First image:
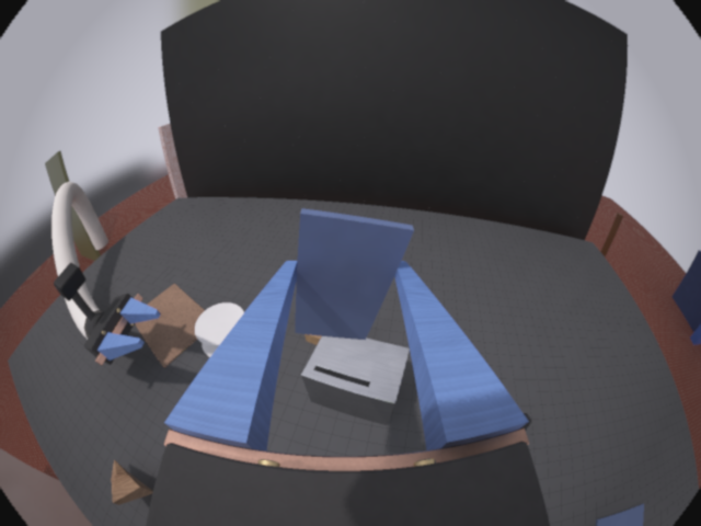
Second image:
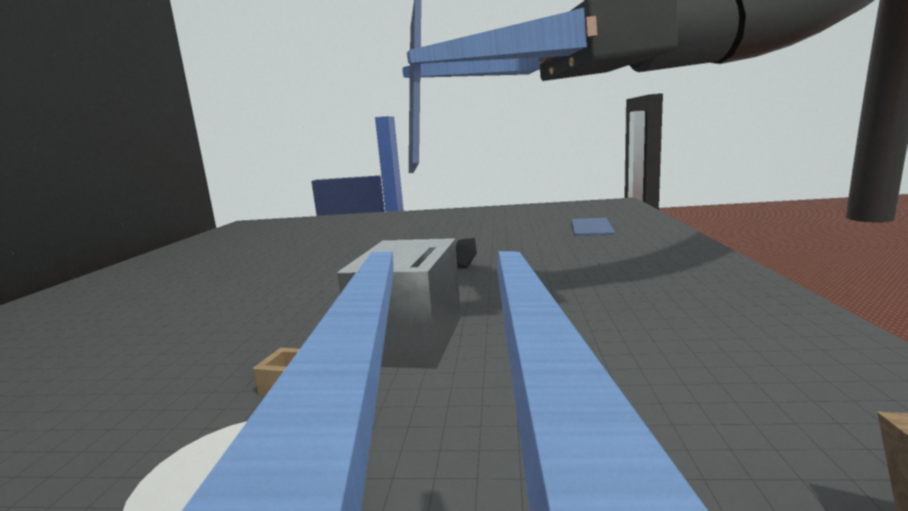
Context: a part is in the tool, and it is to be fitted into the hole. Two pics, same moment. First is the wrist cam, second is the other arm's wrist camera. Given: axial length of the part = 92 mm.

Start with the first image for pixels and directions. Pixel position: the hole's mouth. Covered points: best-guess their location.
[341, 375]
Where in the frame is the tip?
[330, 334]
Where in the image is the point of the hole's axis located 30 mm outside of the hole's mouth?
[339, 357]
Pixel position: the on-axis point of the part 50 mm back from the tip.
[342, 286]
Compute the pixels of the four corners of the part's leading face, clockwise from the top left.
[295, 328], [365, 335], [365, 340], [295, 333]
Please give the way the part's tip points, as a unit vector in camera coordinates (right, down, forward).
[-0.18, 0.71, 0.69]
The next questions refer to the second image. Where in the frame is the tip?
[413, 168]
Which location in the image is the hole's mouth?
[423, 256]
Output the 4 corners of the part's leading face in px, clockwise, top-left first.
[412, 163], [419, 163], [413, 173], [408, 173]
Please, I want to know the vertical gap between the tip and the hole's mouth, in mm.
55.6 mm
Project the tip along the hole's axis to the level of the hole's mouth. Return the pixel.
[421, 258]
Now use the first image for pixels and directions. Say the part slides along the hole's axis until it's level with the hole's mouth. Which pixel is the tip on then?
[335, 374]
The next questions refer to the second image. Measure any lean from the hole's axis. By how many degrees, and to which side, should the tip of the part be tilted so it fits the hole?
6° to the right
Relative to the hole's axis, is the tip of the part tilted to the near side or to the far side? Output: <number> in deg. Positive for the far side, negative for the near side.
-12
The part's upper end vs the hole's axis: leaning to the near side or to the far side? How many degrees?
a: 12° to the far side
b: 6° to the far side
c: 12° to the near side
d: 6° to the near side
a
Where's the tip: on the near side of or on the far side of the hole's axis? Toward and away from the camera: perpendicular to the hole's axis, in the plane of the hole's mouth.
Near side
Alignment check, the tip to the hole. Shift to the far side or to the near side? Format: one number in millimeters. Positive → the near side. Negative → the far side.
-4.9
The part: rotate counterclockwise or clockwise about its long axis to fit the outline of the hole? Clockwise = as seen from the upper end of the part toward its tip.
Clockwise
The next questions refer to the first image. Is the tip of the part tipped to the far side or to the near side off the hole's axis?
Far side
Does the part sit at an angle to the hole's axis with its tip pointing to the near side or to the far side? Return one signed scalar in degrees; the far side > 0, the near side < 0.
8
